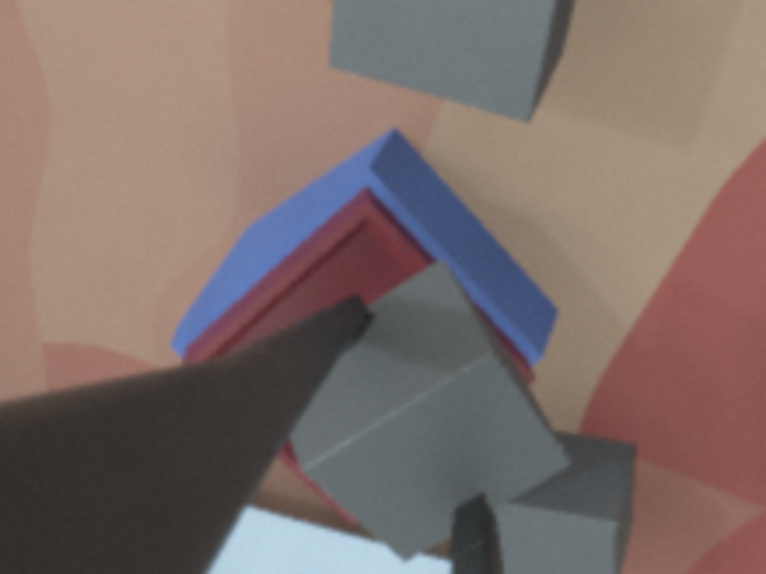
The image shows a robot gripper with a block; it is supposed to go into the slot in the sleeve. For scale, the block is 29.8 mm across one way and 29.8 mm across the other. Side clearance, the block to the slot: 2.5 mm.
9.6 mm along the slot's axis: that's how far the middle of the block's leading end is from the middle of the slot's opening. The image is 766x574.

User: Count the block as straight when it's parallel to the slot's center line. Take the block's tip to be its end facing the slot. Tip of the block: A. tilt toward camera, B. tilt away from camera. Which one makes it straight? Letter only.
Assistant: B
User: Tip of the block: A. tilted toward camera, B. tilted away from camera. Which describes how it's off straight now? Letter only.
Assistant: A
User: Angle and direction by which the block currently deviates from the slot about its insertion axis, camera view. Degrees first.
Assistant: 10.0° clockwise
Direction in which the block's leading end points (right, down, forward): [-0.36, -0.64, 0.68]
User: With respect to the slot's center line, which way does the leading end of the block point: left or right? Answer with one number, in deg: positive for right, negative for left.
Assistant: -11.8
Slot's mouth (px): [359, 375]
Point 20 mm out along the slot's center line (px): [363, 435]
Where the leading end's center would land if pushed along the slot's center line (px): [397, 344]
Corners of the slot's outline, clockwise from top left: [209, 371], [366, 231], [507, 378], [354, 501]
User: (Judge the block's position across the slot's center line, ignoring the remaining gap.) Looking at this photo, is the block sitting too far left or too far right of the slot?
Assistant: It's sitting too far right.
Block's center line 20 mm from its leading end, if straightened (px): [411, 434]
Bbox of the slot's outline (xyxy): [209, 231, 507, 501]
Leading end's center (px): [401, 370]
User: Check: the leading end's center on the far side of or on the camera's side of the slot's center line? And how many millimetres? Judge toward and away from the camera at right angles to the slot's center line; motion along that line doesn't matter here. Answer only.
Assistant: Camera's side, 4.8 mm
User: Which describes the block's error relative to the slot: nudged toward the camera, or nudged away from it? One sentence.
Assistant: It's nudged toward the camera.
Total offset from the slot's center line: 8.3 mm
